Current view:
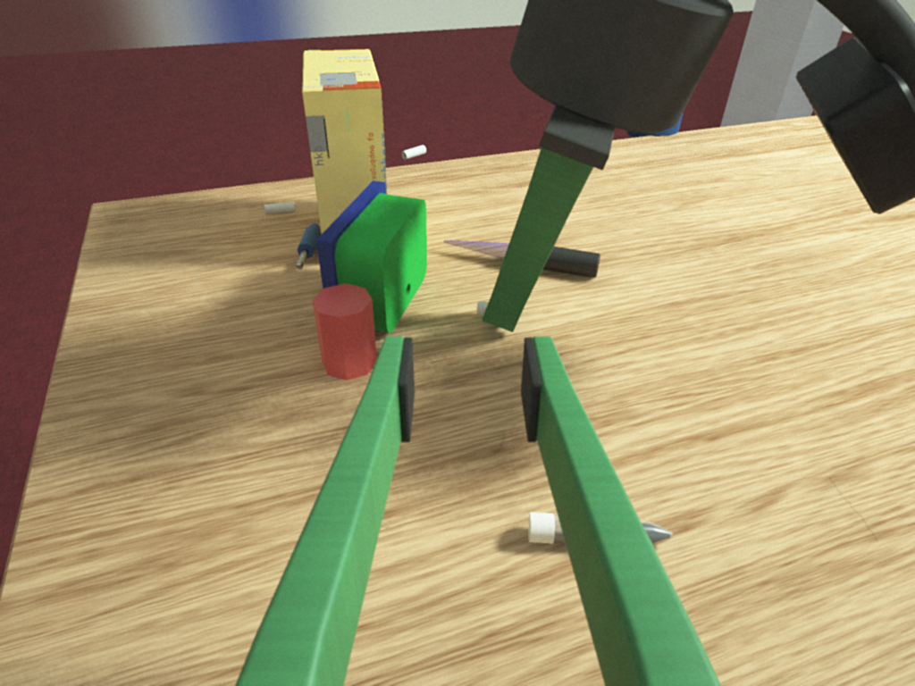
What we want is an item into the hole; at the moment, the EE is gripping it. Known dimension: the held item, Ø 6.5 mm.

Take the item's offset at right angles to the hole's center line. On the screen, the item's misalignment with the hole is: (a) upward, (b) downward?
(b) downward

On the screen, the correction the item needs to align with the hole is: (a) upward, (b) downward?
(a) upward
